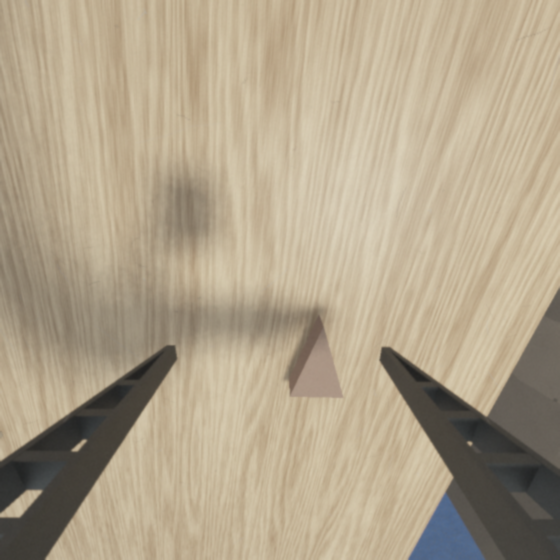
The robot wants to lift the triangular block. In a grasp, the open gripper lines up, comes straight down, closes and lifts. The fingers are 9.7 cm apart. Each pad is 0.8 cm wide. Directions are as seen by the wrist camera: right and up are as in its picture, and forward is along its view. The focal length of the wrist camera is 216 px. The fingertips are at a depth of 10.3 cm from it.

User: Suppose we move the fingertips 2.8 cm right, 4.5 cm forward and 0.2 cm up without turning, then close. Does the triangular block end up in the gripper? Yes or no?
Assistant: Yes

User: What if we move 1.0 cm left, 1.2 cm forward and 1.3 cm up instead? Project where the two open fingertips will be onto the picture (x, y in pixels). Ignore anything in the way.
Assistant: (168, 319) and (350, 320)

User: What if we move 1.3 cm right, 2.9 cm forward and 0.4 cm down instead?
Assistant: (220, 342) and (379, 343)
